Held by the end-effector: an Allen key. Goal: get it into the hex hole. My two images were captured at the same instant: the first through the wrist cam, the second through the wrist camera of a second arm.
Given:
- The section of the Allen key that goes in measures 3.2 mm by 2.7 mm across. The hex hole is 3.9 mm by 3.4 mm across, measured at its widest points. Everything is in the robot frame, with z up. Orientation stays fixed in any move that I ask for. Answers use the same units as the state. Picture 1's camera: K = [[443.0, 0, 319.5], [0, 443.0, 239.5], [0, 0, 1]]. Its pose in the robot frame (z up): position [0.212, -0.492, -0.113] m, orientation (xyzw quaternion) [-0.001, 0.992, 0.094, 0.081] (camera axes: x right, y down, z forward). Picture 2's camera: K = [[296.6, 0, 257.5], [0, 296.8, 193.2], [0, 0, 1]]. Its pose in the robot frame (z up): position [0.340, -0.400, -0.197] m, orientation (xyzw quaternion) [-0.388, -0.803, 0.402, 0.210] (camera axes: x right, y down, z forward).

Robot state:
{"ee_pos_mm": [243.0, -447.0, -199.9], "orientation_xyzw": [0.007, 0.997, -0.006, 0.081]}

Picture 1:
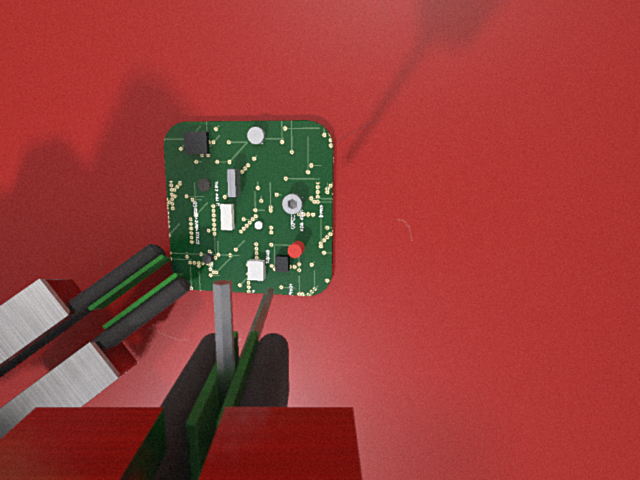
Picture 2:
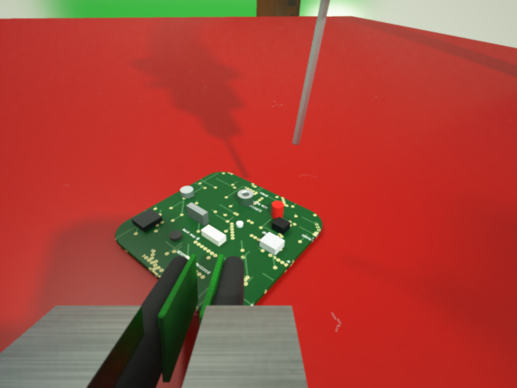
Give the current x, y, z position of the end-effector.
[243.0, -447.0, -199.9]

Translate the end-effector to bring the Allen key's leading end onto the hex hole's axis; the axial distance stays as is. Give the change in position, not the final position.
[0.0, -24.5, 0.0]

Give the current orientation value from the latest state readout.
[0.007, 0.997, -0.006, 0.081]
